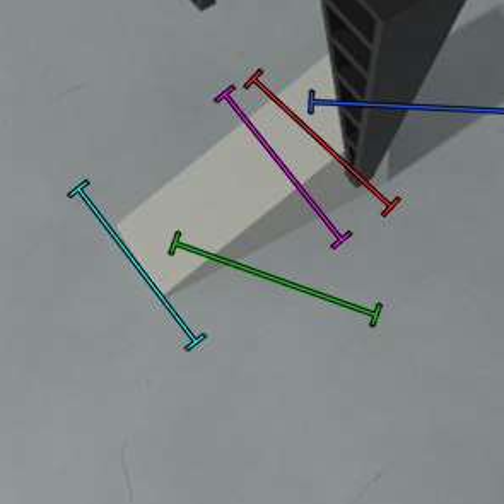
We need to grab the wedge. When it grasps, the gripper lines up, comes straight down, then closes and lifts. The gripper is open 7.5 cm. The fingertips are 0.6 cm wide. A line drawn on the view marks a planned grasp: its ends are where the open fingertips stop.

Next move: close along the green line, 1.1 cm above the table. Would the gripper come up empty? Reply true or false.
true
